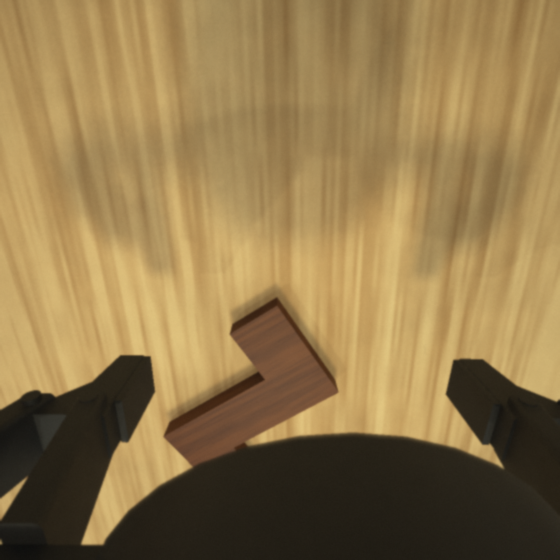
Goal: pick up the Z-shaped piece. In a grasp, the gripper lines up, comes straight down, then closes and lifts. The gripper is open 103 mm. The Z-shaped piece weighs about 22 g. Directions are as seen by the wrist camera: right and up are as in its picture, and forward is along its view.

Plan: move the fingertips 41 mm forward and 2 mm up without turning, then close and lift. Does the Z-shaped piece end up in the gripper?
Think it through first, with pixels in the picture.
Open fingertips: (187, 345) and (405, 348)
Their height above the table: 4 mm
Way in: clear.
The fingers overlap it by 6 mm from their tips.
Width at the pads: 35 mm
Once gripped, the pads press on it head-on.
Weight: about 22 g
Center of mass: (249, 408), 38 mm horizontally from the middle of where it's gripped
The pads can hold that.
Answer: Yes
